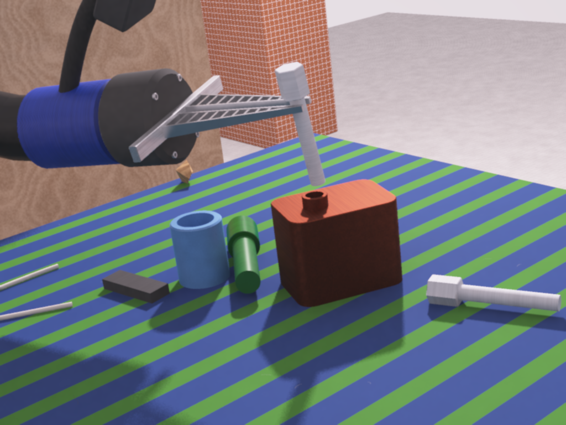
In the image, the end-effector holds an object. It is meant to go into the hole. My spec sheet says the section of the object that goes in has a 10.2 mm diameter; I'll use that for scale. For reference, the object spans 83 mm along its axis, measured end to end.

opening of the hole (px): (314,194)
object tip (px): (318,182)
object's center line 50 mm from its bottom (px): (300,114)
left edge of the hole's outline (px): (305,195)
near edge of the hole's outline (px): (314,197)
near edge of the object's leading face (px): (318,185)
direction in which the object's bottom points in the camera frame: [0.24, 0.87, 0.43]
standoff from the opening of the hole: 7.0 mm
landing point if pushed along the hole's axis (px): (319,192)
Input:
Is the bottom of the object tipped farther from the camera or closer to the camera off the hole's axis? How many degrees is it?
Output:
farther, 5°
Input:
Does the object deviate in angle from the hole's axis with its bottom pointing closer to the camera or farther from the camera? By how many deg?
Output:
farther, 5°
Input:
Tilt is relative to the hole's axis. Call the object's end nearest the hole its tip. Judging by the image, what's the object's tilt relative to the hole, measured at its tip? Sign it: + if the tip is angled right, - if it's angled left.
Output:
8°
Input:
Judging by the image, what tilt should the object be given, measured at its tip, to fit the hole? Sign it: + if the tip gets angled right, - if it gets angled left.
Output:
-8°
